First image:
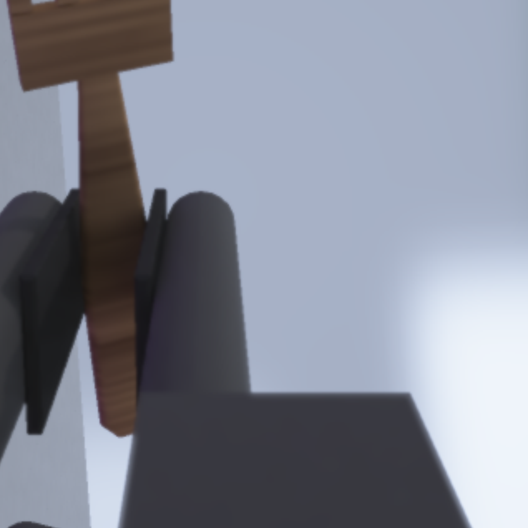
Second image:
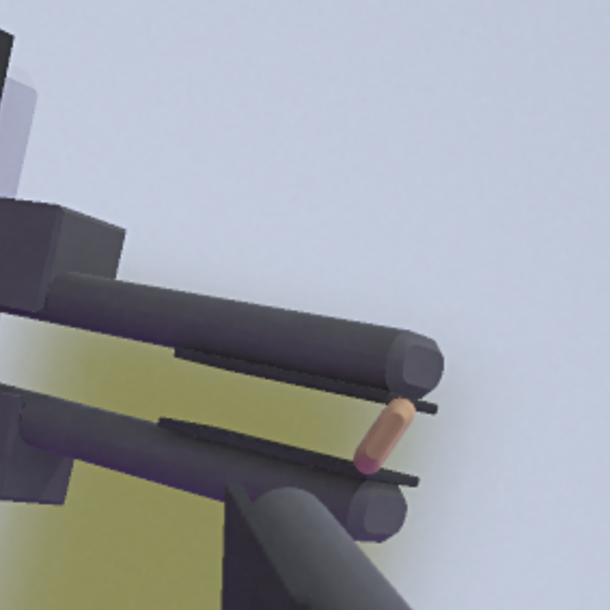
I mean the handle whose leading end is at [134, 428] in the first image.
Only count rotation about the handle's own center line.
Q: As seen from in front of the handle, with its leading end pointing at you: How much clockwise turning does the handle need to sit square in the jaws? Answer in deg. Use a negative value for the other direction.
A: -20
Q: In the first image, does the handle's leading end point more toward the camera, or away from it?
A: Away
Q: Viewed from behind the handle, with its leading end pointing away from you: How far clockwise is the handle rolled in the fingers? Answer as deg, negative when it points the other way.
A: -20
